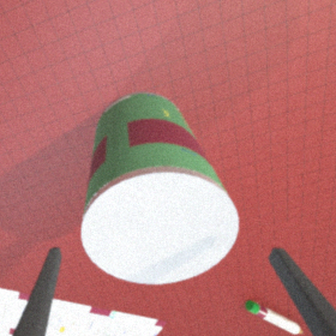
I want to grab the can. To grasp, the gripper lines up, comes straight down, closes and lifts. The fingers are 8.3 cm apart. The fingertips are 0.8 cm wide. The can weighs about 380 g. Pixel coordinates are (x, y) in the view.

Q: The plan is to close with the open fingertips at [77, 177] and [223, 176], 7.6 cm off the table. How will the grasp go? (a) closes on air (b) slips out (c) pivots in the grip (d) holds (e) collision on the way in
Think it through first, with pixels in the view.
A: Way in: clear.
The fingers overlap it by 3.4 cm from their tips.
Width at the pads: 7.1 cm
Once gripped, the pads press on it about 10° from head-on.
Weight: about 380 g
Center of mass: [146, 172], 1.1 cm horizontally from the middle of where it's gripped
The pads can hold that.
Answer: d
